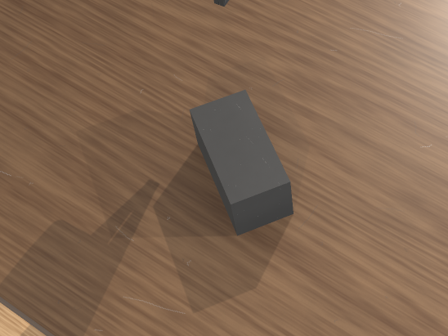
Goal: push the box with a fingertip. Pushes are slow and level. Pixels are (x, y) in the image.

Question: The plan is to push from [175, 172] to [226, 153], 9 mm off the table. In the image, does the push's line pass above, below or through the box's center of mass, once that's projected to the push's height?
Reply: Above it

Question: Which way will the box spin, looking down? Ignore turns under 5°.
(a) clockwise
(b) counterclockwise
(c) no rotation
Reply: a
